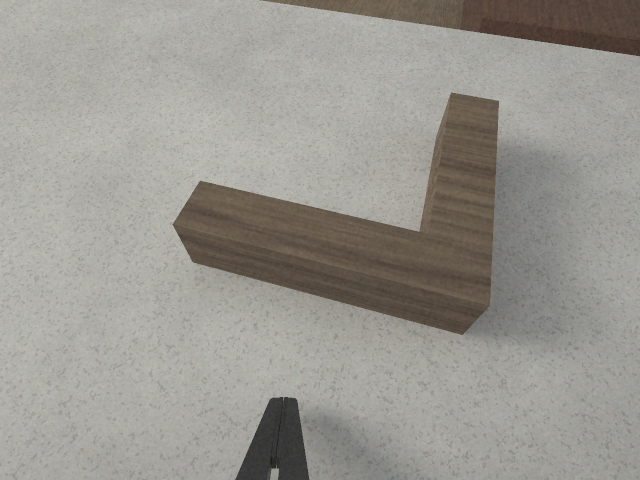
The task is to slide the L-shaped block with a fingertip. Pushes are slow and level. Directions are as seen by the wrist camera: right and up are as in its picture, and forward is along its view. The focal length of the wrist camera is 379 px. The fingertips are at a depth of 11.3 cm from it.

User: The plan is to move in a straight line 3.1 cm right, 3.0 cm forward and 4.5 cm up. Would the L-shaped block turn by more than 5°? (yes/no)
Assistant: no

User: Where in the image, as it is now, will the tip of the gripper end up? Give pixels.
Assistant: [373, 248]

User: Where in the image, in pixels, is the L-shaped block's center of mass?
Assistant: [389, 220]
